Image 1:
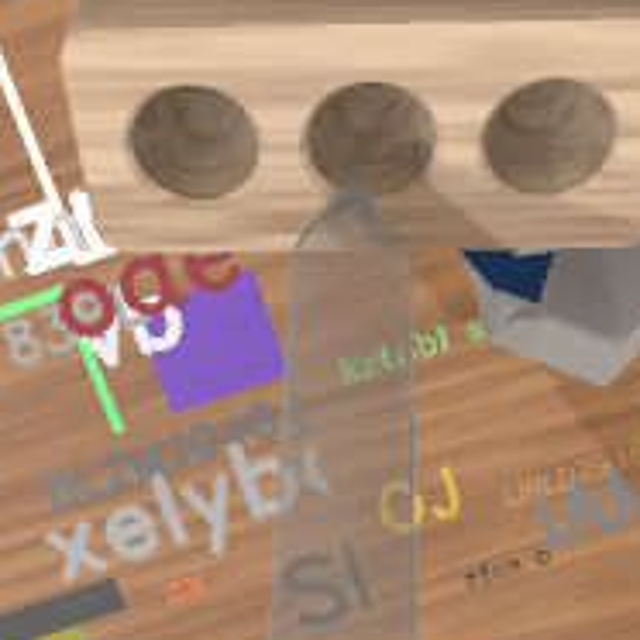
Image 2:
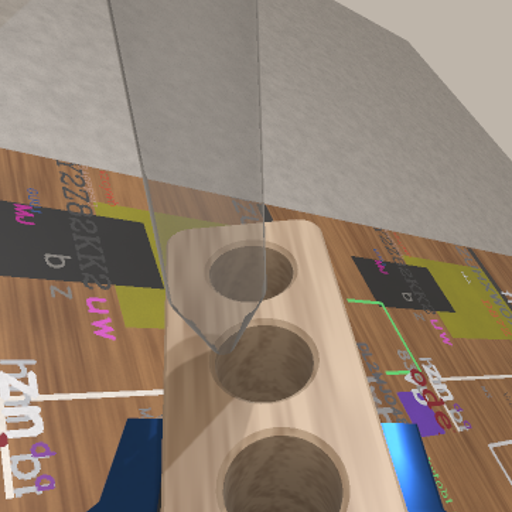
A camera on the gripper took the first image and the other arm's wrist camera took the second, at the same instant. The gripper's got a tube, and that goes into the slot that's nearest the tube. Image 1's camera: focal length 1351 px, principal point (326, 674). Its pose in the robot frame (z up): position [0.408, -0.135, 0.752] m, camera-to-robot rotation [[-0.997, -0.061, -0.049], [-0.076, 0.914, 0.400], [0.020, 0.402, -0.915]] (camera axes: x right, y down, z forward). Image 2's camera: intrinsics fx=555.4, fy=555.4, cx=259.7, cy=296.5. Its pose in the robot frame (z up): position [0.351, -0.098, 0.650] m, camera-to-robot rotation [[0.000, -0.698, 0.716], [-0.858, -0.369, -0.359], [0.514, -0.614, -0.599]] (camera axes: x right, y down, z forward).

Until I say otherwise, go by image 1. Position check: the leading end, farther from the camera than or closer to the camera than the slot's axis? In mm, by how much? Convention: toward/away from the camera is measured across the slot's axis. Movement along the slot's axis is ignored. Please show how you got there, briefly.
Image 1: leading end at (352, 196), slot at (371, 146)
Image 2: leading end at (223, 346), slot at (264, 358)
Let g be the gap along the axis, d the offset away from image 1's camera, and s the offset to the right in image 1
s ≈ -1.9 mm
In image 1 it looks 5.0 mm out along the axis: 0.57 g + 0.82 d + 0.01 s = 5.0
In image 2 it looks -5.6 mm across the axis (right is positive): -1.0 d + 0.06 s = -5.6
Solving: g = 0.9 mm, d = 5.5 mm
=> farther, 5.5 mm
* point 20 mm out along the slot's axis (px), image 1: (370, 273)
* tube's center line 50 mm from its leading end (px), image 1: (344, 557)
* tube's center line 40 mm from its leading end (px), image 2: (189, 49)
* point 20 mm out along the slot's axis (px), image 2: (259, 244)
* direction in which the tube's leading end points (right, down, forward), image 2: [0.03, 0.72, 0.70]
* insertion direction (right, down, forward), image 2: [0.03, 0.72, 0.70]
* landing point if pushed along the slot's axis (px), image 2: (223, 350)
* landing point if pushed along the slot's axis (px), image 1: (352, 190)
